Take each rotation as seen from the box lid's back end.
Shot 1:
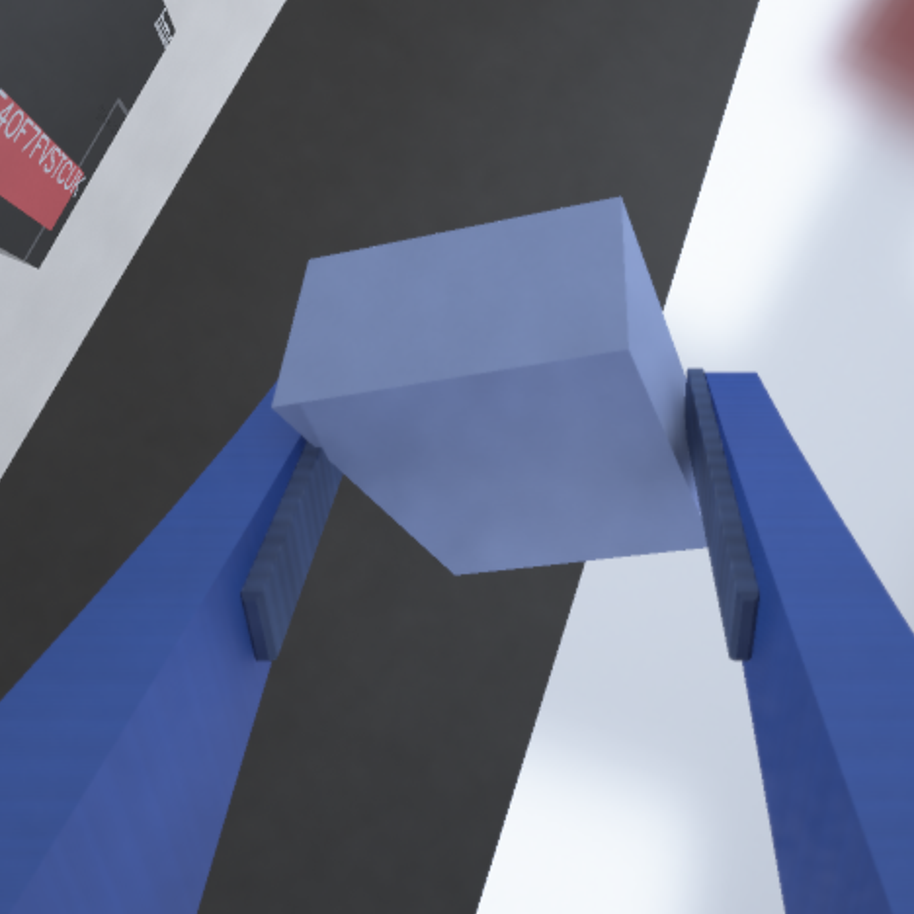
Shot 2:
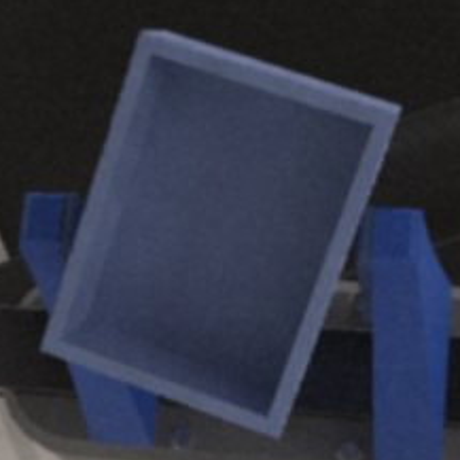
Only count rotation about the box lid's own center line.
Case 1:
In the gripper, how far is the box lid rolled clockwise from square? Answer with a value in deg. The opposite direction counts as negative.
-16
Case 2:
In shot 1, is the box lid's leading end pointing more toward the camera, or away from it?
away
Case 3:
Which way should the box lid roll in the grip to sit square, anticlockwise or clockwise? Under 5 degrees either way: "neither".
clockwise
